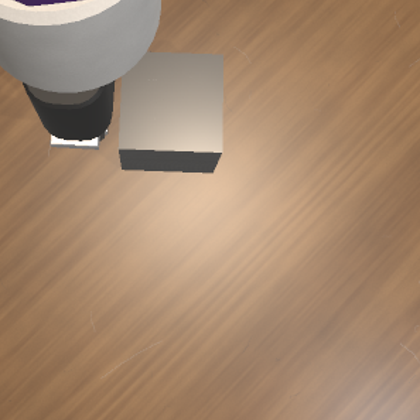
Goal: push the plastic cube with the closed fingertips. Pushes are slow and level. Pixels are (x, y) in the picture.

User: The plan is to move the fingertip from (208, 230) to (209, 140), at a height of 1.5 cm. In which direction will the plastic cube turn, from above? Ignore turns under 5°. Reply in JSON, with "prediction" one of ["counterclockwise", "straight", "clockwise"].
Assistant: {"prediction": "counterclockwise"}
